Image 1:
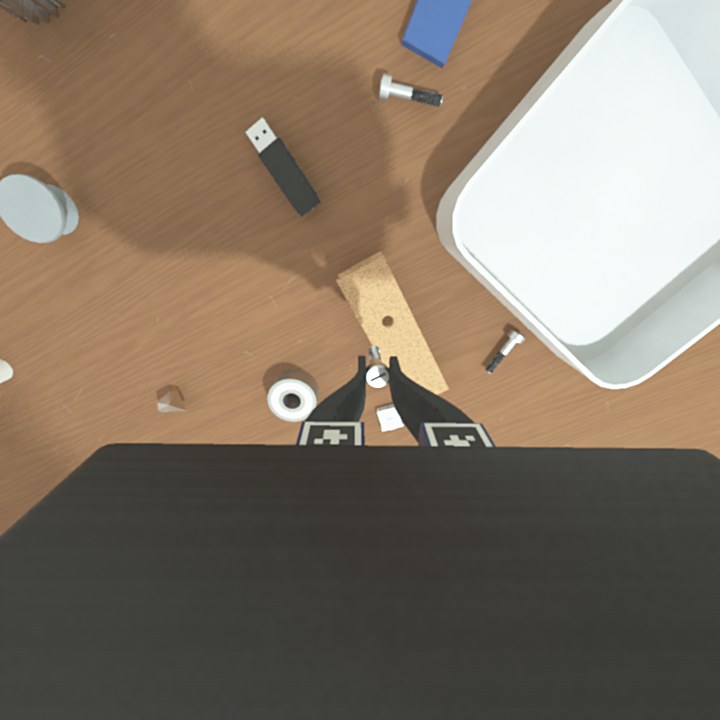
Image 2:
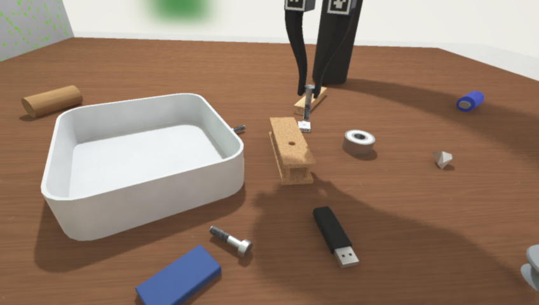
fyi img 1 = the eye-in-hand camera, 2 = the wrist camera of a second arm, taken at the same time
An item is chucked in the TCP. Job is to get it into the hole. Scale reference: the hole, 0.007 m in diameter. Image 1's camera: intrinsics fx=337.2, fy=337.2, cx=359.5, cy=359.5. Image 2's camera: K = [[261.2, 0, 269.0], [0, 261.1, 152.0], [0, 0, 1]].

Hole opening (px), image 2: [292, 143]
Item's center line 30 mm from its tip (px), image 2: [309, 89]
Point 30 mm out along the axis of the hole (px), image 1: [392, 338]
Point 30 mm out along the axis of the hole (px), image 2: [294, 116]
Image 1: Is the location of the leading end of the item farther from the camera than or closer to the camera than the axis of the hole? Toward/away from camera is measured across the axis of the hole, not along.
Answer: Farther
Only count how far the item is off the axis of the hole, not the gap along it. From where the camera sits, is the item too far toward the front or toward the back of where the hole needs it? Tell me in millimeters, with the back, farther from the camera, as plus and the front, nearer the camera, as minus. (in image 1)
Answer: +7 mm
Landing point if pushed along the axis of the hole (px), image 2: [303, 141]
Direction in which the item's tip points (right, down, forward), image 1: [-0.02, -0.41, 0.91]
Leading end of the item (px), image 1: [374, 350]
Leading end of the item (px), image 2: [306, 119]
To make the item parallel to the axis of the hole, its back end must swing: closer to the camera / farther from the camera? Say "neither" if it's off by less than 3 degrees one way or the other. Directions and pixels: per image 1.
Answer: neither
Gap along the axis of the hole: 25 mm
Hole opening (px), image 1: [387, 321]
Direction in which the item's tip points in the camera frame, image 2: [-0.04, 0.85, 0.53]
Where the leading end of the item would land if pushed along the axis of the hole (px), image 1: [372, 335]
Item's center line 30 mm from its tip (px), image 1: [377, 374]
